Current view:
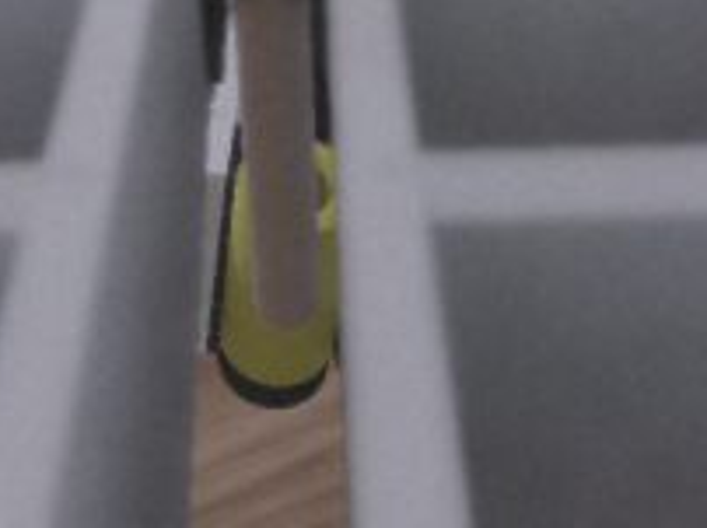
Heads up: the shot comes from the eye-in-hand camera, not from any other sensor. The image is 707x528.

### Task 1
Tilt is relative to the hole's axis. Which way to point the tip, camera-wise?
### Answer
Toward the camera.

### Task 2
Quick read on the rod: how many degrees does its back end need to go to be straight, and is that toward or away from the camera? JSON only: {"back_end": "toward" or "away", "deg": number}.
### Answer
{"back_end": "away", "deg": 7}

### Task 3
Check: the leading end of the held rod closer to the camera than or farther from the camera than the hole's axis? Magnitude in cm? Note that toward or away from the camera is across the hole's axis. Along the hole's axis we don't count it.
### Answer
1.28 cm closer

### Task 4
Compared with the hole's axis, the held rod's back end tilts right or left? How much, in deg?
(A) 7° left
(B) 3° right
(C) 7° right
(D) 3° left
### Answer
A

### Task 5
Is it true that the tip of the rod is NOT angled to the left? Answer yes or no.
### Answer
yes

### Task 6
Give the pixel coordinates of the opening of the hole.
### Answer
[296, 183]

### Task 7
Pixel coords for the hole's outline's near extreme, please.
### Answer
[292, 212]

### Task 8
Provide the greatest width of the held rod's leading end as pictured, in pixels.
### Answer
50

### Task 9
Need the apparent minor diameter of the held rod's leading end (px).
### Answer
46

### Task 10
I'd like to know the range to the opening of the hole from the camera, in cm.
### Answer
11.6 cm

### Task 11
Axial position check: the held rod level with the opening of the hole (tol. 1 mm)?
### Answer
Yes

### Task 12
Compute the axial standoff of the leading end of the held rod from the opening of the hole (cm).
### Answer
0.05

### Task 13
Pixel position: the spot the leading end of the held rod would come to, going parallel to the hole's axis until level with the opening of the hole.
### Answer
[286, 307]

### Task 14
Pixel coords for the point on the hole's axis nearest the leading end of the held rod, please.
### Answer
[297, 179]
